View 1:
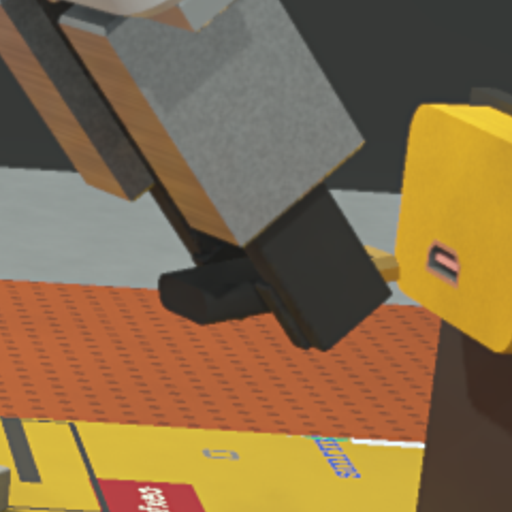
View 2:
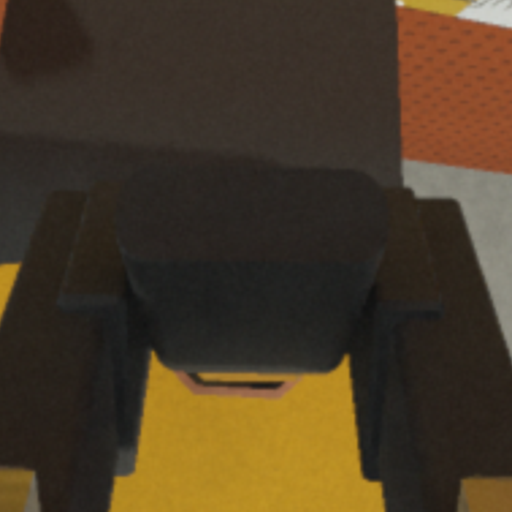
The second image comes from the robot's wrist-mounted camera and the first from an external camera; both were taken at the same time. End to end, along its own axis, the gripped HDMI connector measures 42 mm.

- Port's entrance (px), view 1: (443,262)
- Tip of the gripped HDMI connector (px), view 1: (381,261)
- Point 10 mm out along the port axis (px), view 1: (394,260)
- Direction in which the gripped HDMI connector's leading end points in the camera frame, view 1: [0.92, -0.19, 0.35]
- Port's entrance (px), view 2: (237,366)
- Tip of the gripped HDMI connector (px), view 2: (249,359)
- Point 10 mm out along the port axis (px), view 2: (251,361)
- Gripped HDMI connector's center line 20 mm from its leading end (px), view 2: (250,306)
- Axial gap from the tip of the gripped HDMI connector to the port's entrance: 13.0 mm
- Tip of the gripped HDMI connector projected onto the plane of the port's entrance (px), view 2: (231,366)
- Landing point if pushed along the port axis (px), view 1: (445,263)
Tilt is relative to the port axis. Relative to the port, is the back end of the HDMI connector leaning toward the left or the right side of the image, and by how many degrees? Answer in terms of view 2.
Toward the left side, 9 degrees
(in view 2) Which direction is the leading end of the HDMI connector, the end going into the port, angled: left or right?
right
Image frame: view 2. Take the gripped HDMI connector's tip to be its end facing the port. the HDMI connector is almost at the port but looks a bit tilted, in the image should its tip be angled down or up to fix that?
its tip should be angled up.
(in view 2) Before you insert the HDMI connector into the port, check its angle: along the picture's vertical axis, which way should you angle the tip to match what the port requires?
Up
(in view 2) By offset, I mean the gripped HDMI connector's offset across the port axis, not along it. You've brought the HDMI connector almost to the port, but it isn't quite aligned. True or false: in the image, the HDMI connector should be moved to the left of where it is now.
False
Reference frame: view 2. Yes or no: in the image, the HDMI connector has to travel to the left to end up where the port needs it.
No
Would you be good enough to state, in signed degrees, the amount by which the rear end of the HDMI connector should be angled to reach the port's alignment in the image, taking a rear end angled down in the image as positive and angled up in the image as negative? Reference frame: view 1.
-11°
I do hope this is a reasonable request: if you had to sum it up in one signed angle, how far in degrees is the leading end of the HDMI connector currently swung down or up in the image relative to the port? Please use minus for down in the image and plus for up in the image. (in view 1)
+11°
